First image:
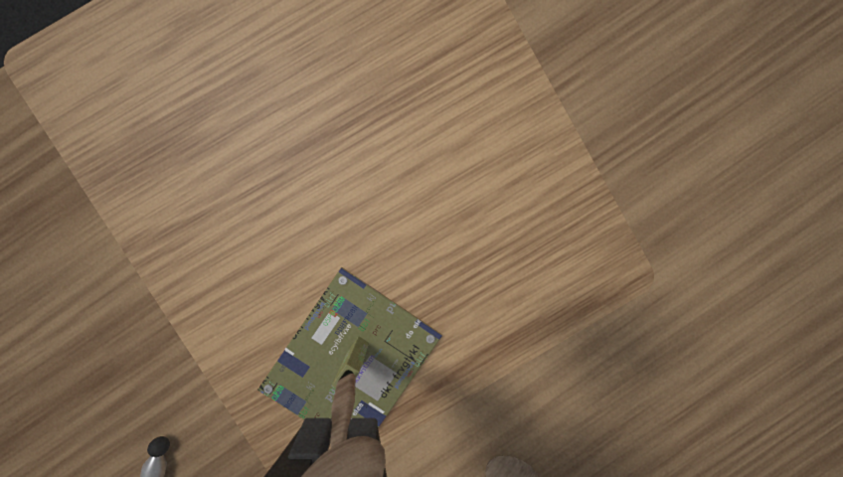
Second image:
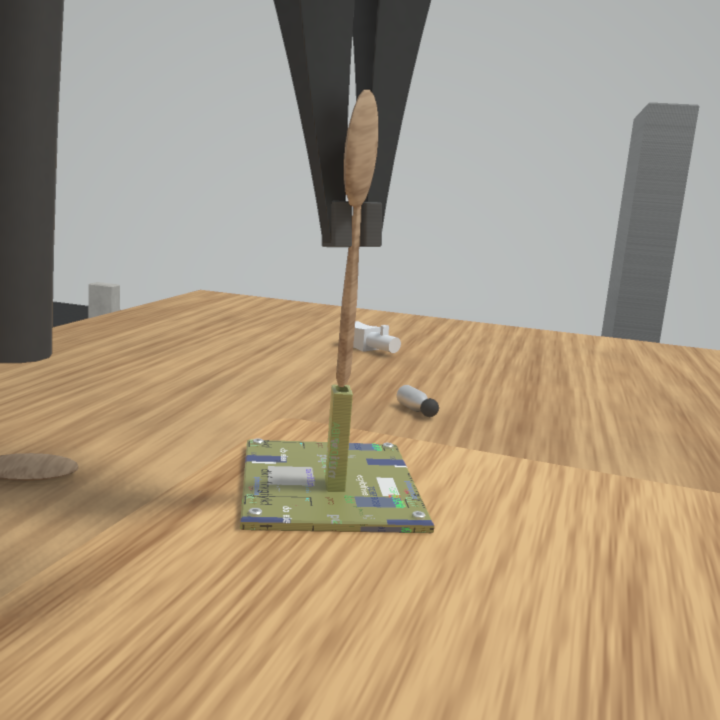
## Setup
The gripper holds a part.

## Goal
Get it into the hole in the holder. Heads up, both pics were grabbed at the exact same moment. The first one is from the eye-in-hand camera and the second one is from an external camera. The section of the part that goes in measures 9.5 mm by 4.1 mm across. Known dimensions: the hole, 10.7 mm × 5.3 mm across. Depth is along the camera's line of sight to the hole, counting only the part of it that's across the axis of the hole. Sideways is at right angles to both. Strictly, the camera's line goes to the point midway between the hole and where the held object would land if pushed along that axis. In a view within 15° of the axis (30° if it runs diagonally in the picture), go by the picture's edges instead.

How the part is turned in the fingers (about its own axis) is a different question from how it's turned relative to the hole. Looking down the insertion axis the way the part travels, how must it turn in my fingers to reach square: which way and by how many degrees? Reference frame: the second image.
Clockwise, 29 degrees

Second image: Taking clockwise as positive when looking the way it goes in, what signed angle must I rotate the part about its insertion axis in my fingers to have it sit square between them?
29°

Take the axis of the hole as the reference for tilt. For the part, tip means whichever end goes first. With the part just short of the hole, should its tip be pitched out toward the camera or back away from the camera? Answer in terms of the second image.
Out toward the camera

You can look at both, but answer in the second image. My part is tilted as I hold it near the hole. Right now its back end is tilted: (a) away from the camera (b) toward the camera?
b

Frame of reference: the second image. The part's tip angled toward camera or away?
away

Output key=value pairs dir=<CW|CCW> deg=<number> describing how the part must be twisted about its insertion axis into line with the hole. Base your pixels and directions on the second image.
dir=CCW deg=28

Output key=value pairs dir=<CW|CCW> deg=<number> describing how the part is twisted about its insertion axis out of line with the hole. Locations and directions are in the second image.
dir=CW deg=28

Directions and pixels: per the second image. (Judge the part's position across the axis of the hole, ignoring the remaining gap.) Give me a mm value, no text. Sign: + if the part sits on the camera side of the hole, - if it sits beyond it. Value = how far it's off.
1.8

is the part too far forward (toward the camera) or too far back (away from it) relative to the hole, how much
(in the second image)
too far forward, 1.8 mm

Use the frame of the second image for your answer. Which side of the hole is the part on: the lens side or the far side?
the lens side
